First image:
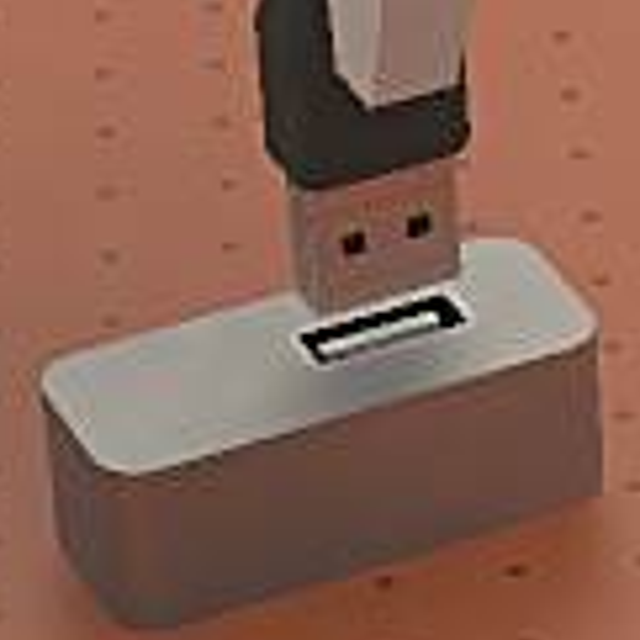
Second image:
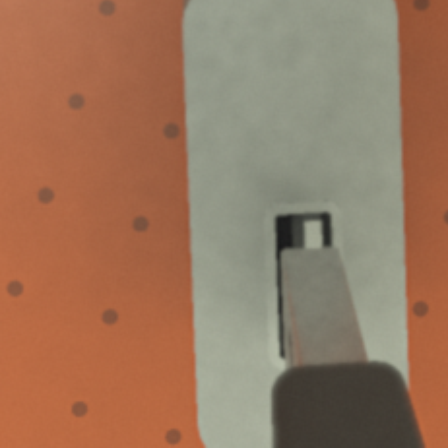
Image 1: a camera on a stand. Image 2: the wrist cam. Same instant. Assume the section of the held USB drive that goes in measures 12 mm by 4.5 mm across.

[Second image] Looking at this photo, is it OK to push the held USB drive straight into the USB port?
Yes. It's lined up and straight, so push it straight in.
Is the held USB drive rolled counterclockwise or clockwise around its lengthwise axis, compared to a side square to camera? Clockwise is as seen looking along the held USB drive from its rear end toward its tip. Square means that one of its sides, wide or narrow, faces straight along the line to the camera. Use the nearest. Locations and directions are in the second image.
Clockwise
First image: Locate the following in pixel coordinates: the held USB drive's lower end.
[379, 285]
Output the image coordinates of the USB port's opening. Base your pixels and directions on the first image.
[382, 329]
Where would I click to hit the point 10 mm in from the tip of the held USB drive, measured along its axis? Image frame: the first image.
[370, 172]
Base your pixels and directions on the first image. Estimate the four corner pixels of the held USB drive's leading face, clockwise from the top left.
[294, 292], [439, 250], [464, 277], [318, 320]
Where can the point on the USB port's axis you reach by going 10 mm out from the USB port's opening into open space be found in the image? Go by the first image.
[374, 217]
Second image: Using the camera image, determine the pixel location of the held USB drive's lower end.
[312, 322]
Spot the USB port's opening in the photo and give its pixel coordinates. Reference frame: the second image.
[305, 285]
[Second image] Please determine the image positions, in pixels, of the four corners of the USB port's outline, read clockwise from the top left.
[274, 214], [331, 211], [336, 355], [279, 359]
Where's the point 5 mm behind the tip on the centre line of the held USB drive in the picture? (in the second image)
[322, 375]
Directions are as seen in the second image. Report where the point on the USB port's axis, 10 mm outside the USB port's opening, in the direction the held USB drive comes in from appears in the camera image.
[324, 387]
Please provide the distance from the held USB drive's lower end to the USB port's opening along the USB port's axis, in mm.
4.0 mm
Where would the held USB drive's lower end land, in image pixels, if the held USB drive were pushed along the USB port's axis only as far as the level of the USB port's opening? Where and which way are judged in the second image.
[305, 285]
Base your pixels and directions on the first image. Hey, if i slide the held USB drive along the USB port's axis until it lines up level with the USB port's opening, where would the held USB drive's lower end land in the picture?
[382, 329]
